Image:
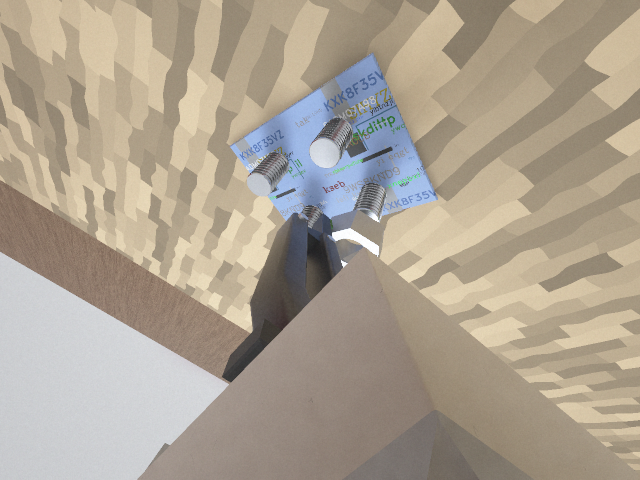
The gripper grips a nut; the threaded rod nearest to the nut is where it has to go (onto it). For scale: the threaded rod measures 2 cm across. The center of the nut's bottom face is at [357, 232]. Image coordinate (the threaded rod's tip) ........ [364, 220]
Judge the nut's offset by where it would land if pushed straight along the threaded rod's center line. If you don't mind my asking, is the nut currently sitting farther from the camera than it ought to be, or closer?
closer
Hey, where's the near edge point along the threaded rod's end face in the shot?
[368, 210]
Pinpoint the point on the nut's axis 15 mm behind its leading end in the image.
[350, 249]
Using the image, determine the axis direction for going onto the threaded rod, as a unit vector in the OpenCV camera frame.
[0.32, -0.63, 0.71]
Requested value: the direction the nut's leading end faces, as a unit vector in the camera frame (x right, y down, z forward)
[0.35, -0.65, 0.68]
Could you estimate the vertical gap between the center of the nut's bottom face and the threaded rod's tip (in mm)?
15.7 mm
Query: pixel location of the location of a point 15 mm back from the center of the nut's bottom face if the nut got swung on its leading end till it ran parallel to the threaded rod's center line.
[351, 249]
